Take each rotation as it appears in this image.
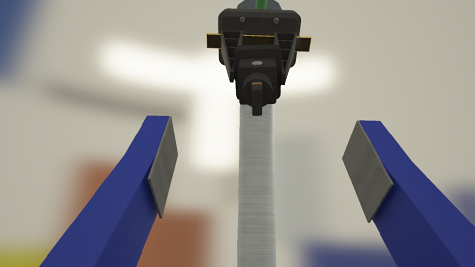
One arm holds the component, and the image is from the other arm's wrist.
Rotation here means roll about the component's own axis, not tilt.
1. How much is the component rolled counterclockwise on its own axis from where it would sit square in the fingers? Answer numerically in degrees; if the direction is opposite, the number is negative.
4
